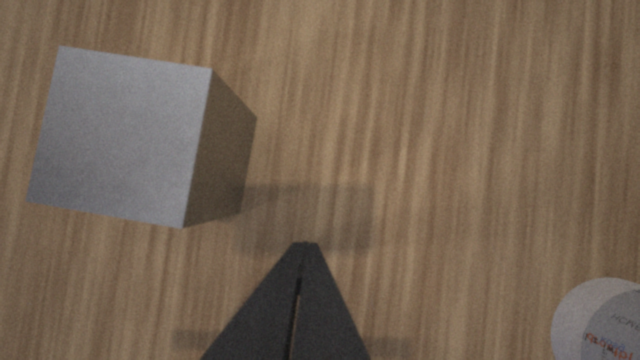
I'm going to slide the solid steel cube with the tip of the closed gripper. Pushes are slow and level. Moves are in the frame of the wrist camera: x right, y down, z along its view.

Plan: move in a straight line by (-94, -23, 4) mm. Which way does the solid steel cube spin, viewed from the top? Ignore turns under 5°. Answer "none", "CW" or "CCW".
none
